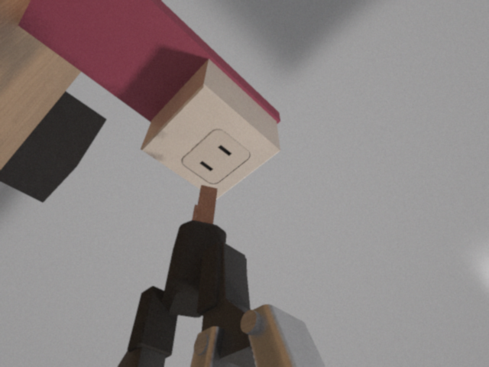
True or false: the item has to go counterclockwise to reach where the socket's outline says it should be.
False.
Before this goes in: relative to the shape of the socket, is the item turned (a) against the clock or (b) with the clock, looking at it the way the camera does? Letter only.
a
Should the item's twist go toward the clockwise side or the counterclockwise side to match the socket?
clockwise
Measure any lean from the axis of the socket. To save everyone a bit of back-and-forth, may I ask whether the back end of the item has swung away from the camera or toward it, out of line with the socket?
Away
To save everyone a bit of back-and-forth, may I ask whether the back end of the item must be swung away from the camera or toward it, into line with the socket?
Toward
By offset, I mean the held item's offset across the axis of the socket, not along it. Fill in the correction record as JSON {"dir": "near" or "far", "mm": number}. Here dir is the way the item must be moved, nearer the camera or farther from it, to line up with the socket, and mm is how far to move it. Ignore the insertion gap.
{"dir": "far", "mm": 1.7}
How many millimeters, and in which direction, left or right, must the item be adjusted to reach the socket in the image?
2.3 mm, right
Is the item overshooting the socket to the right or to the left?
left
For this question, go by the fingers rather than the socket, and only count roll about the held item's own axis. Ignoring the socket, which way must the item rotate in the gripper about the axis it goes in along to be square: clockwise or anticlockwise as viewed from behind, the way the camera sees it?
clockwise
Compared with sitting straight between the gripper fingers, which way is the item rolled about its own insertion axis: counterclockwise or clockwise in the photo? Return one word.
counterclockwise
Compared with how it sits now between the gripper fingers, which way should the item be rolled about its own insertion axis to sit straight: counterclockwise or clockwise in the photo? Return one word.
clockwise
